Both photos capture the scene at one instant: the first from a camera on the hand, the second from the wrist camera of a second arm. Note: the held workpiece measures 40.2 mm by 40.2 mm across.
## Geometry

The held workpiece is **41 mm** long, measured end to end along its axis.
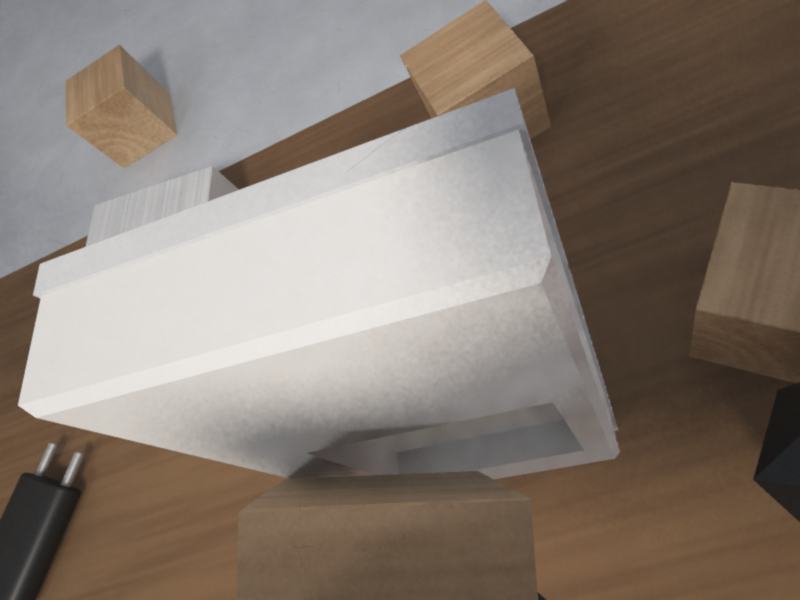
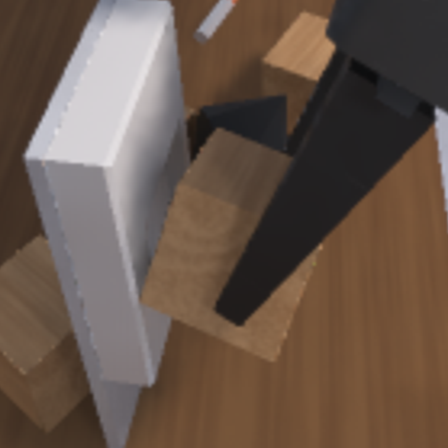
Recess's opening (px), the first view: x=459, y=451
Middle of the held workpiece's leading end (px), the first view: x=384, y=486
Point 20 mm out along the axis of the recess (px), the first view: x=476, y=564
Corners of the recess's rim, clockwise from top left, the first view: x=305, y=452, x=552, y=402, x=584, y=450, x=400, y=483
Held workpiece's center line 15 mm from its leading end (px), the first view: x=386, y=580
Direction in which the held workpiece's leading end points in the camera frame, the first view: [-0.03, -0.98, 0.20]
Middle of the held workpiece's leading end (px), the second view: x=179, y=210
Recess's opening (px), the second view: x=170, y=213
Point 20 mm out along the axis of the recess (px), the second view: x=233, y=221
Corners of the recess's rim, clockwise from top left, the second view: x=180, y=116, x=190, y=203, x=160, y=311, x=145, y=225
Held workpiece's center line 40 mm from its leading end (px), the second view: x=307, y=264
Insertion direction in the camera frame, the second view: [-0.98, -0.08, 0.19]
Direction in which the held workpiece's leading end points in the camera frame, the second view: [-0.92, -0.36, 0.16]
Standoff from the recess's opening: 7 mm
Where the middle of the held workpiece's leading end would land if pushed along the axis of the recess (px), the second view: x=157, y=207
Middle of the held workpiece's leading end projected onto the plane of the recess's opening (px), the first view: x=381, y=447

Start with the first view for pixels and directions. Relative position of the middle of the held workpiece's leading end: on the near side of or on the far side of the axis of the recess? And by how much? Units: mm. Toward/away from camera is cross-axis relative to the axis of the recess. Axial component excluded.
Near side, 11 mm

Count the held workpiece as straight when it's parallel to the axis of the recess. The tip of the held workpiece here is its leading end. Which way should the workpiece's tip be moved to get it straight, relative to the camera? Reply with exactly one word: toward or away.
away

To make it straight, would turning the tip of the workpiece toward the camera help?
No

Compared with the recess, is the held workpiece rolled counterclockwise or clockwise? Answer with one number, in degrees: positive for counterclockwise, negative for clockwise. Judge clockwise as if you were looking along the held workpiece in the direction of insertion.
-24

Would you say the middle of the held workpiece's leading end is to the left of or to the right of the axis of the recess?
Left

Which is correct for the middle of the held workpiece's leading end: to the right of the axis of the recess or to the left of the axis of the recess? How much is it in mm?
Left, 14 mm

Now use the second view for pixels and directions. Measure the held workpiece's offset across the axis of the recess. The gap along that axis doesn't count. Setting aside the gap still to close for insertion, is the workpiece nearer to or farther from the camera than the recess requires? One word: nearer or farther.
nearer
